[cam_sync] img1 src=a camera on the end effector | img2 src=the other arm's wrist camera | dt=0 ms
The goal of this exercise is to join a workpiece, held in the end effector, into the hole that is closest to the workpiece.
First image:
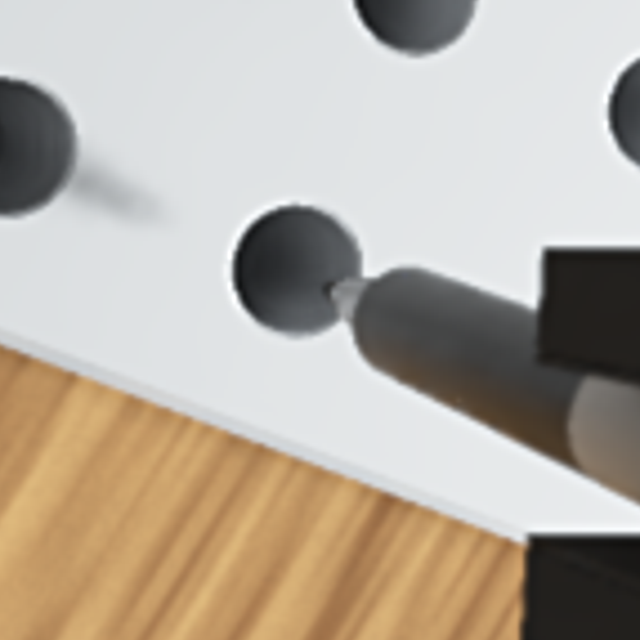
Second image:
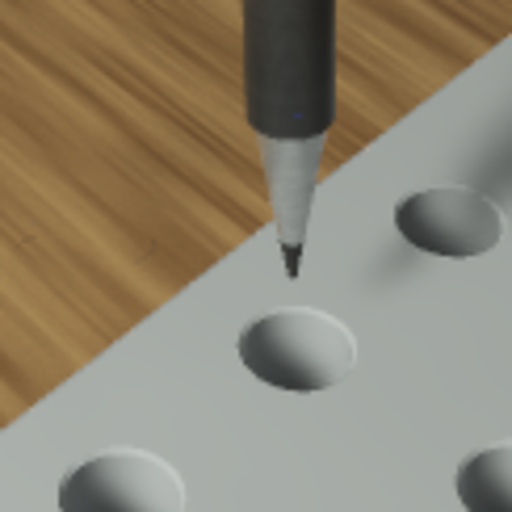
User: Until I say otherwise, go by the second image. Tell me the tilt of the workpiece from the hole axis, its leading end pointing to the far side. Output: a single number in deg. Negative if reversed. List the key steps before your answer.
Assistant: Leading end at (292, 276)
30 mm back along its center line: (289, 66)
If it were straight, that would be at (302, 71)
The difference has a component of 4.0 px to the far side
At about 5.56 px/mm, that's 4.0 / 5.56 = 0.7 mm
Its back end leans asin(0.7 / 30) = 1° that way, so its leading end points to the near side
So: -1

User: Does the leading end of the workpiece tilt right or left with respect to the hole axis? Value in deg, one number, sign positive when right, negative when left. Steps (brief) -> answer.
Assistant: Leading end at (292, 276)
30 mm back along its center line: (289, 66)
If it were straight, that would be at (302, 71)
The difference has a component of 13.2 px left
At about 9.18 px/mm, that's 13.2 / 9.18 = 1.4 mm
Its back end leans asin(1.4 / 30) = 3° that way, so its leading end points right
So: 3

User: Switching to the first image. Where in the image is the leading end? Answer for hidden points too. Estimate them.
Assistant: (327, 288)

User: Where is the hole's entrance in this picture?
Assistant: (296, 269)

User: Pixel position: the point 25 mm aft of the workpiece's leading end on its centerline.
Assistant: (412, 325)

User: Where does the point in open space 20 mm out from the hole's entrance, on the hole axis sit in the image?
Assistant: (359, 284)

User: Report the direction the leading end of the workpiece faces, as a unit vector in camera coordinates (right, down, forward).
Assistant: [-0.44, -0.12, 0.89]

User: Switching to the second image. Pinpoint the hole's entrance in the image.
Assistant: (297, 347)

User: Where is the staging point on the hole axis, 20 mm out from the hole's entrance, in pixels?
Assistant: (304, 219)

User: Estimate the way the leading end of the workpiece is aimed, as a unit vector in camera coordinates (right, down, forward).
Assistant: [0.08, 0.88, 0.47]

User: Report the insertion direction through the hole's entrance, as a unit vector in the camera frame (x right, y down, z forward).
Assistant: [0.03, 0.86, 0.50]

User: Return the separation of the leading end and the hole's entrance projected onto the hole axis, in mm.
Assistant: 10.9

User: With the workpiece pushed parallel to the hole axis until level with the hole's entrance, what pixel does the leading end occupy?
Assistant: (289, 344)

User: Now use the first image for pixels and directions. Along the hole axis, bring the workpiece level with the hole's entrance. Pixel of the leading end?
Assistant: (294, 280)
